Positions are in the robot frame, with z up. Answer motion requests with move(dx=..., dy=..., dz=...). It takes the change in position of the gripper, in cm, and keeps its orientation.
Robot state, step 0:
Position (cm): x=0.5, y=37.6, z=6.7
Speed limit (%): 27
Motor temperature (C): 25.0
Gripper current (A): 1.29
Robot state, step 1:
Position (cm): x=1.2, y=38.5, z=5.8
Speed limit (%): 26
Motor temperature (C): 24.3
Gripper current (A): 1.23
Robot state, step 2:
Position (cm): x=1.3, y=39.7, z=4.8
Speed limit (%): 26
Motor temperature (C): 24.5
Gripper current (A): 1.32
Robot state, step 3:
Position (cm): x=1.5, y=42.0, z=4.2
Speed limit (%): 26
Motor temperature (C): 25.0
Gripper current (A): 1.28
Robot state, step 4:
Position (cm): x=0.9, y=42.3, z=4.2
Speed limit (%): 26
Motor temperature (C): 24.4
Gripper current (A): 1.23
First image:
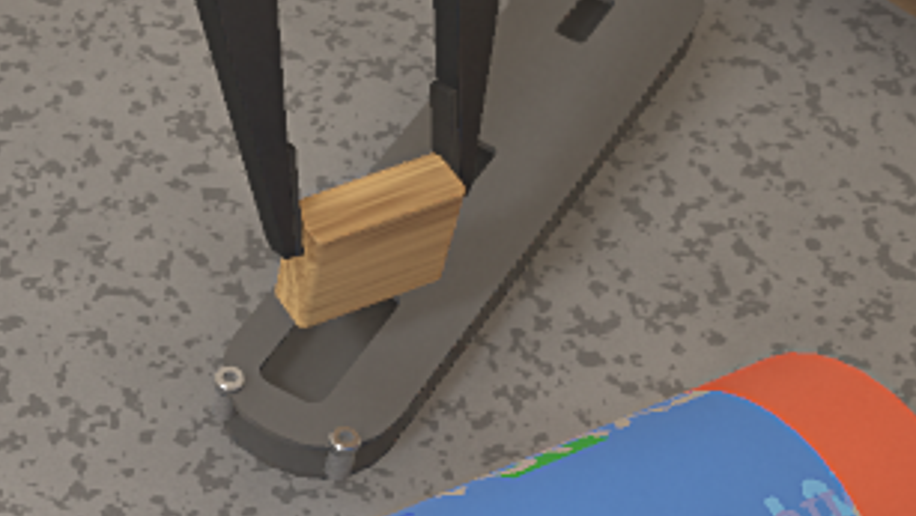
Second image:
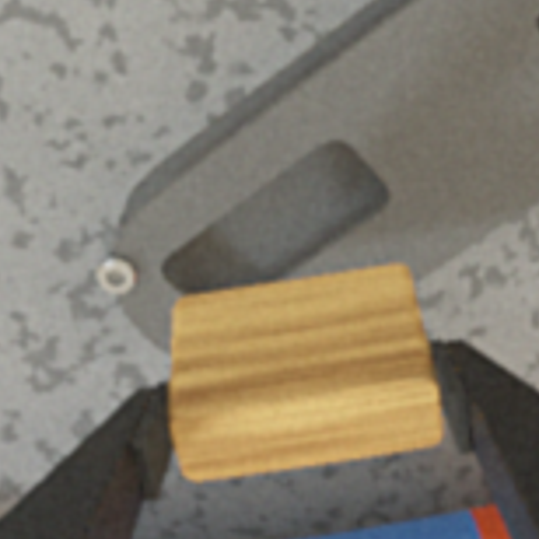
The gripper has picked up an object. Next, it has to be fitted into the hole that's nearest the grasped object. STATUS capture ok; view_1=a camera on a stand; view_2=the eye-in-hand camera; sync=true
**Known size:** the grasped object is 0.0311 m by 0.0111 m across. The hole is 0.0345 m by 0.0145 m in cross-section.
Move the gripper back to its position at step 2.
move(dx=0.4, dy=-2.6, dz=0.6)
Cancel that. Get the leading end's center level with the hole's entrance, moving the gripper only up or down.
move(dx=0.0, dy=0.0, dz=-1.6)
